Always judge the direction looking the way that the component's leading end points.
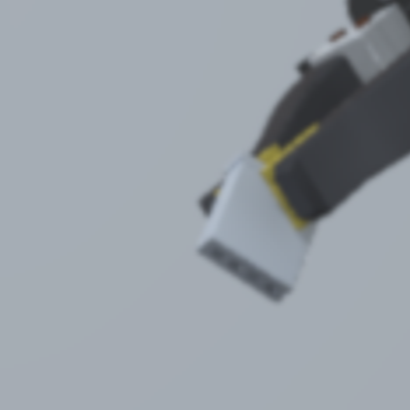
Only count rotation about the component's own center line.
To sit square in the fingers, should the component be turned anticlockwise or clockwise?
anticlockwise
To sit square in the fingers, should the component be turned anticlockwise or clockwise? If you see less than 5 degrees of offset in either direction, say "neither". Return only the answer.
anticlockwise
